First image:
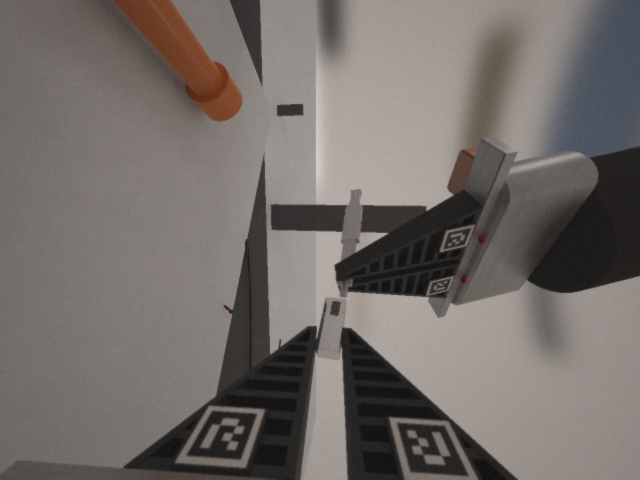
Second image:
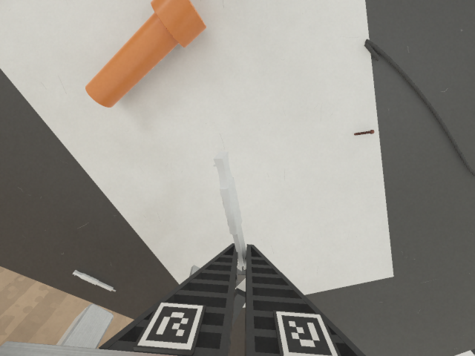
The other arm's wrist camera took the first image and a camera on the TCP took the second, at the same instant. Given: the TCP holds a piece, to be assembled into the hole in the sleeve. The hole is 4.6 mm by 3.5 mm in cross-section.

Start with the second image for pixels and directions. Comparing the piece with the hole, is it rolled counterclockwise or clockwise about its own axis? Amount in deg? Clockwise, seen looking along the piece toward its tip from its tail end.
Can't tell exactly from this view: probably between 24.0° clockwise and 14.0° counterclockwise. A closer look or another angle would help.
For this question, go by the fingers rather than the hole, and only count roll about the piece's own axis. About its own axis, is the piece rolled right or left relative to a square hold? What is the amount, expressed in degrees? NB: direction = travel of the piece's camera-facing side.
Unclear from this view: probably between 27.0° left and 11.0° right. A closer look or another angle would help.
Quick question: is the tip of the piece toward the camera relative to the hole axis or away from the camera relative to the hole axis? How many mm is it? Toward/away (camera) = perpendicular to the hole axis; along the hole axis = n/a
Toward, 3.0 mm
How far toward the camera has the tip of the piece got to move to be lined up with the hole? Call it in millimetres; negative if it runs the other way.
-3.0
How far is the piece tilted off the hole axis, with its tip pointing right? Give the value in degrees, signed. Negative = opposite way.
10.9
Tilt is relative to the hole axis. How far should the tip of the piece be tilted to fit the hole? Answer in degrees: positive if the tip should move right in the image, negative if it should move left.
-10.9°
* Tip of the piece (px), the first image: [343, 296]
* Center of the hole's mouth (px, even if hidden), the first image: [336, 302]
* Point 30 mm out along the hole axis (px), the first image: [343, 260]
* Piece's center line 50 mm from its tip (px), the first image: [352, 223]
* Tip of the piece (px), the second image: [244, 267]
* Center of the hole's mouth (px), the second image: [244, 267]
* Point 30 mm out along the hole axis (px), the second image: [247, 235]
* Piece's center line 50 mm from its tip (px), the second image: [231, 205]
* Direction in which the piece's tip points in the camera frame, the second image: [0.15, 0.86, 0.48]
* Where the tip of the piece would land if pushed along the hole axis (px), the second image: [244, 271]
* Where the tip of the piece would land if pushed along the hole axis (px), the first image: [342, 303]
